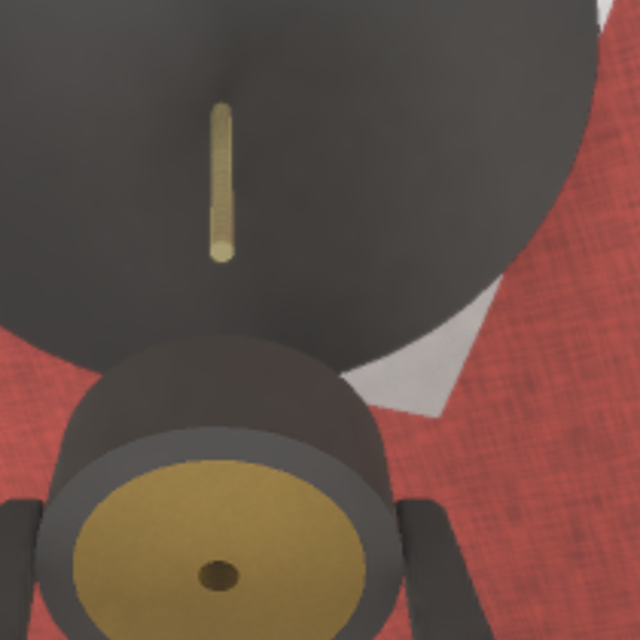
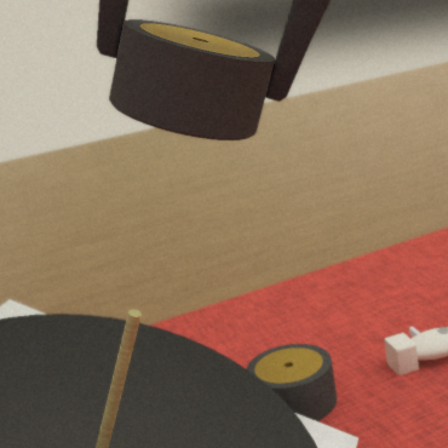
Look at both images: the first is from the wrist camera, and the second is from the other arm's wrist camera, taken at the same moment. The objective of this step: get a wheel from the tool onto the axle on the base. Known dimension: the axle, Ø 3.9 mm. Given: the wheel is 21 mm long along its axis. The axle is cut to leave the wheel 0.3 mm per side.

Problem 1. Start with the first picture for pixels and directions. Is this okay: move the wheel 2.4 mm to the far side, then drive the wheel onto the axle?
No. Tilt the wheel's rear end 5 deg to the far side, pivoting on its leading end. Then make that move, and push it straight on.
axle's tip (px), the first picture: [221, 251]
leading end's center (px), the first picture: [222, 471]
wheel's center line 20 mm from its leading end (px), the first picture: [218, 571]
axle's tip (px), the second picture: [135, 313]
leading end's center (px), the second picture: [183, 116]
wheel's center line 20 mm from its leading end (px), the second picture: [199, 43]
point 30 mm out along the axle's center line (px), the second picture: [157, 223]
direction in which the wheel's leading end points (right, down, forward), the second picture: [-0.25, 0.93, 0.28]
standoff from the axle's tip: 61.5 mm
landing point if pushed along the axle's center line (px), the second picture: [136, 308]
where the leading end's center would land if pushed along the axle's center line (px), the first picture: [222, 239]
